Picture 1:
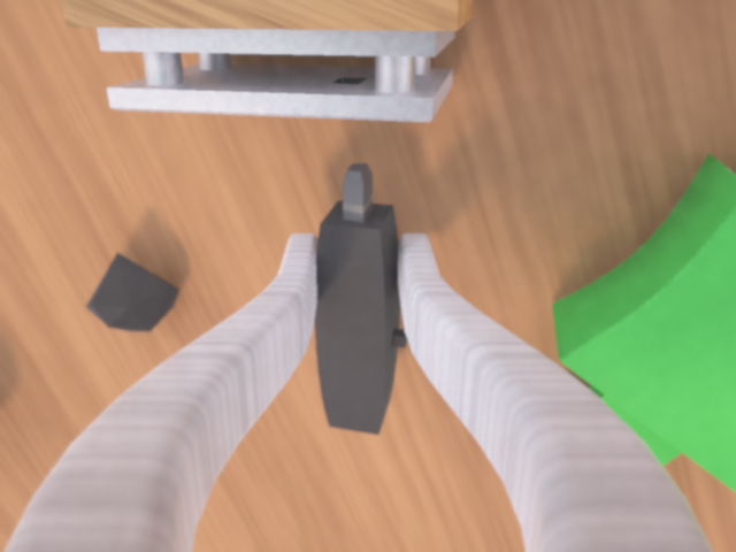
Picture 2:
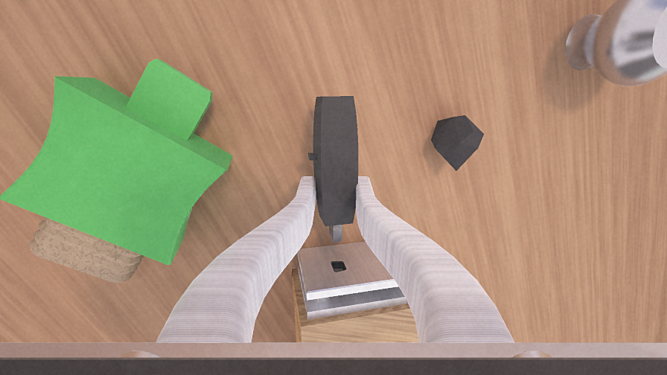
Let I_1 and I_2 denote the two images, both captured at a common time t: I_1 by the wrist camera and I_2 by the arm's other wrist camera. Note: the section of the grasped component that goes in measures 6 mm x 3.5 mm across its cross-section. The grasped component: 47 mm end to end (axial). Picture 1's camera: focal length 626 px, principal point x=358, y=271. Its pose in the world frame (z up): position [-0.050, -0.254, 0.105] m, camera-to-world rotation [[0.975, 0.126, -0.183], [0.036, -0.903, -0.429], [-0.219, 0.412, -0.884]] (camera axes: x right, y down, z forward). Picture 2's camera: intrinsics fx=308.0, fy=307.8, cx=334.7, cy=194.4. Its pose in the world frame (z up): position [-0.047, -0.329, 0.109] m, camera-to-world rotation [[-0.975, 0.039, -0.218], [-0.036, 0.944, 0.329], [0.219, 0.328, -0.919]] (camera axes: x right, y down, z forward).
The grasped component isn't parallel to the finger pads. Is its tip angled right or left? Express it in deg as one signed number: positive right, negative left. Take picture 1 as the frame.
-1
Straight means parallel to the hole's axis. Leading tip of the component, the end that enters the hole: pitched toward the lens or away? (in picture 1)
Toward the lens
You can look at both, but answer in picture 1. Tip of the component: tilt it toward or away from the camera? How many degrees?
Away, 3°
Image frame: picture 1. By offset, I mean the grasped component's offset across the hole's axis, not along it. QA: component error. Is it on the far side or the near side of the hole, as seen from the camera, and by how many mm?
Far side, 1 mm
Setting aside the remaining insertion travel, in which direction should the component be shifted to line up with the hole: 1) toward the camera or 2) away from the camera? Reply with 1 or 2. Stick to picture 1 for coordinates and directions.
1
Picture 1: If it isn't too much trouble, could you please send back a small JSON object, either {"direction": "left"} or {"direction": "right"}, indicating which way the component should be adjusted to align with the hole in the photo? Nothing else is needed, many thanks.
{"direction": "left"}
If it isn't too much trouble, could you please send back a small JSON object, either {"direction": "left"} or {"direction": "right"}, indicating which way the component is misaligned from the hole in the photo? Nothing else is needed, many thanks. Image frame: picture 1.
{"direction": "right"}
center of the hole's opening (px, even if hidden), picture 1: x=350, y=102
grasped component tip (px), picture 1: x=357, y=167
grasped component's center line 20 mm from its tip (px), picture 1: x=358, y=284
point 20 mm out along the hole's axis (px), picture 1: x=351, y=234
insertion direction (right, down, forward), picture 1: [-0.01, -0.91, -0.42]
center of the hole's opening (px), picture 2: x=338, y=266
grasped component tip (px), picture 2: x=335, y=240
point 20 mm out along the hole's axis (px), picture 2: x=338, y=213
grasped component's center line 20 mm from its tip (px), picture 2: x=335, y=183
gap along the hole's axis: 10 mm
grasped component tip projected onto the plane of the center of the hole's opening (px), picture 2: x=336, y=264
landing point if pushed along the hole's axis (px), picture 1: x=356, y=100
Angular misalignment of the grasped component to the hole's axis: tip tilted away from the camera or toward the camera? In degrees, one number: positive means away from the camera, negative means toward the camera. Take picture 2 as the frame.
-3
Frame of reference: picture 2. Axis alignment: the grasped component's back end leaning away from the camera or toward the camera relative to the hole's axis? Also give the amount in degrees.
3° away
